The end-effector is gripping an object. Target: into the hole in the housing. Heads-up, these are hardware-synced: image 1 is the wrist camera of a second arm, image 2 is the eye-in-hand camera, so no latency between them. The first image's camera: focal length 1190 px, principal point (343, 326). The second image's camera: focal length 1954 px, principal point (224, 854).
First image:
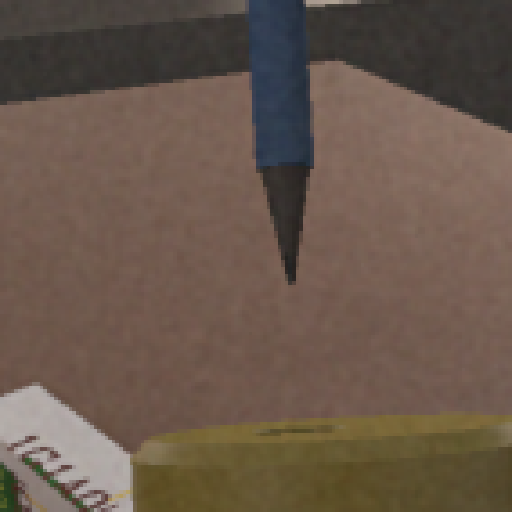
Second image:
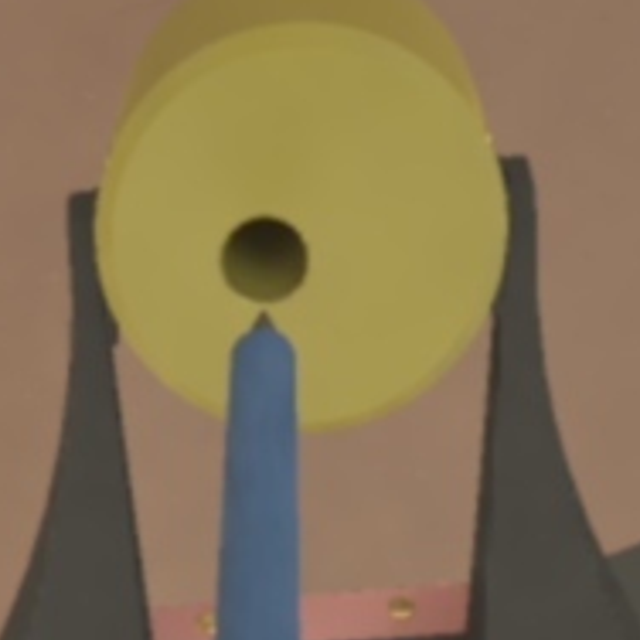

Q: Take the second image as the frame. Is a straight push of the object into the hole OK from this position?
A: Yes. It's lined up and straight, so push it straight in.
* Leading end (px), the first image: (291, 284)
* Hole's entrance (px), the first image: (299, 429)
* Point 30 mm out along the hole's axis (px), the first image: (285, 184)
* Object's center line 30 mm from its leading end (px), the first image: (278, 39)
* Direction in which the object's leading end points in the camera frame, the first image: [0.05, 1.00, -0.03]
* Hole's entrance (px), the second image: (264, 261)
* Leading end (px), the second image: (263, 313)
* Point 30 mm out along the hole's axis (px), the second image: (262, 353)
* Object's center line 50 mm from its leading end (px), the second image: (259, 505)
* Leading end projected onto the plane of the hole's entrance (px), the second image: (264, 261)
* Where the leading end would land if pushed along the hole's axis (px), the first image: (299, 429)
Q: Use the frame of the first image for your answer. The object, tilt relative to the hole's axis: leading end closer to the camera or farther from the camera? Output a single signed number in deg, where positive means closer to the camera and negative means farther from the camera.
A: 0
